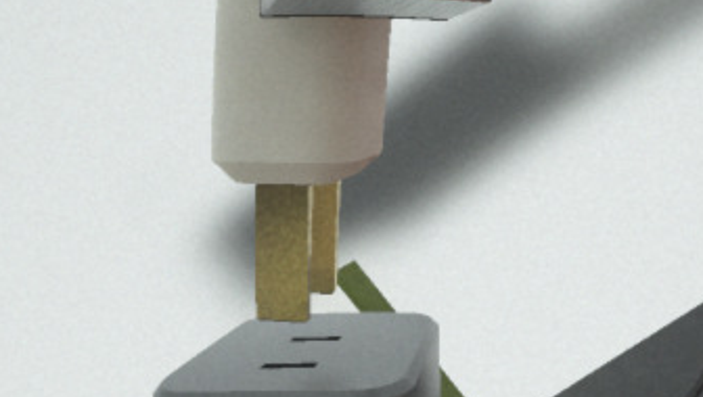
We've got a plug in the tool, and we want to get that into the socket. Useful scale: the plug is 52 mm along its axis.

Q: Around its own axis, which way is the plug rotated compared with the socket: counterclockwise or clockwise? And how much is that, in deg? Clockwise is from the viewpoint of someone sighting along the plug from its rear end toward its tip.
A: 1° clockwise
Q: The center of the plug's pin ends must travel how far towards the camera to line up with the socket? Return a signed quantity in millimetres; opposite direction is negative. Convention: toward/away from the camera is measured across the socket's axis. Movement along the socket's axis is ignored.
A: 0
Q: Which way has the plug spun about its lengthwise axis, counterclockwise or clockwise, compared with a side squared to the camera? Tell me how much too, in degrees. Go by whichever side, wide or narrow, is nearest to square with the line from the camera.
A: 17° clockwise
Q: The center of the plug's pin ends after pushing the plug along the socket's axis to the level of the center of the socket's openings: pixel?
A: (302, 351)
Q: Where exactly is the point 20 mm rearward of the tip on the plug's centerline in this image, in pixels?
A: (301, 147)
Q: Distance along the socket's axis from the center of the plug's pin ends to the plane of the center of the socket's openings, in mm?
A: 6 mm
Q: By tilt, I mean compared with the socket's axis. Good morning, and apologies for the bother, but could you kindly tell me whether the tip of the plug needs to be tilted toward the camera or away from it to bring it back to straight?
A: Toward
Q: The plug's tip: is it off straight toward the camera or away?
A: Away, by 6°.
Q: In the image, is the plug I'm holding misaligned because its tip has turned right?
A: No
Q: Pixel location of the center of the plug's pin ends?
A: (298, 305)
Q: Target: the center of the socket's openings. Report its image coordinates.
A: (303, 351)
